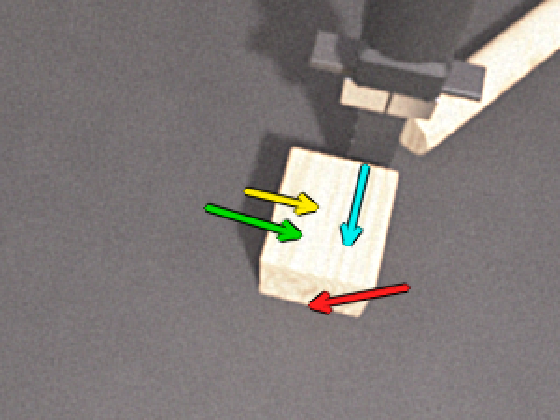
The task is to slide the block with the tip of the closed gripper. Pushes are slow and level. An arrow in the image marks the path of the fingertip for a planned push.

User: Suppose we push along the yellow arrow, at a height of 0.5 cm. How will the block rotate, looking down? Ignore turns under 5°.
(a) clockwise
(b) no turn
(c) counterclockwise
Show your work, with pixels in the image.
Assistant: The push goes from (246, 191) to (314, 207).
In the image, it goes mostly right.
The center of mass is at (326, 234). Projected to the push's height, it's at (322, 248).
The push's line passes above the center of mass.
Pushing right, above the center of mass, turns it clockwise.
Answer: a
